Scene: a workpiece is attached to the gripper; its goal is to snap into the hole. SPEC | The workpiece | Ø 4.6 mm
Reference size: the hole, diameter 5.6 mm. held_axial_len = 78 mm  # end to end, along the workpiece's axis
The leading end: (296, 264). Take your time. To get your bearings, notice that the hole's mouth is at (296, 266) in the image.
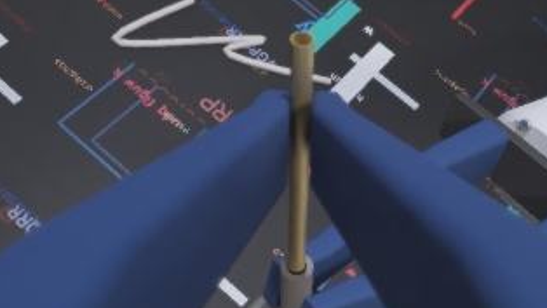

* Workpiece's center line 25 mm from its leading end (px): (298, 208)
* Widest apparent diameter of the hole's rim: 20 px
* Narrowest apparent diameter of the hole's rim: 18 px
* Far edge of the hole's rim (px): (296, 257)
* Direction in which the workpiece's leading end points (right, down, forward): [-0.02, 0.68, 0.73]
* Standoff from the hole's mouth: 1 mm
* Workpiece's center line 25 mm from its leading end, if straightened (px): (298, 208)
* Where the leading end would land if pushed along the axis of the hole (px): (296, 266)
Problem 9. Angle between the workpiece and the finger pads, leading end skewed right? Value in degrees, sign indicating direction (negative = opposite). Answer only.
0.0
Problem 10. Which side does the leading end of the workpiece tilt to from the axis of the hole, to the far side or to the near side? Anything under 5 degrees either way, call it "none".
none
